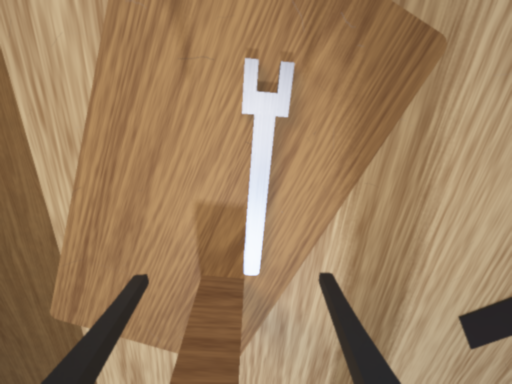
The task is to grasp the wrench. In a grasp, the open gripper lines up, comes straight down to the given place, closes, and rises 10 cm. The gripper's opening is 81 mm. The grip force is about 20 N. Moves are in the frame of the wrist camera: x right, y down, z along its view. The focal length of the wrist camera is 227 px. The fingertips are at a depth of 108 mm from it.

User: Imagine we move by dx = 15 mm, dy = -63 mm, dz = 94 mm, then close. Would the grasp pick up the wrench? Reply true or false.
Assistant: true

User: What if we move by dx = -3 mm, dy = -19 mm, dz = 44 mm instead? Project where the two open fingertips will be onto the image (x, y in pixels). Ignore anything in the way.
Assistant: [175, 225] and [296, 224]

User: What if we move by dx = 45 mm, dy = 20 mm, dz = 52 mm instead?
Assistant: [247, 279] and [362, 278]

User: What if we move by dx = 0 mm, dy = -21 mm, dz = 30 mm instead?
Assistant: [172, 224] and [305, 223]

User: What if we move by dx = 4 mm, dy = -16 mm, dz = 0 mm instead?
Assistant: [157, 244] and [328, 243]

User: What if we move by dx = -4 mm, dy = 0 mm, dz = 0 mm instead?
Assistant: [140, 278] and [311, 276]

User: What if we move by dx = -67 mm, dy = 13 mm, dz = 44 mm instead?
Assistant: [79, 273] and [201, 271]

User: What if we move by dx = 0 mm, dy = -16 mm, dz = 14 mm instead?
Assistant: [160, 238] and [311, 237]
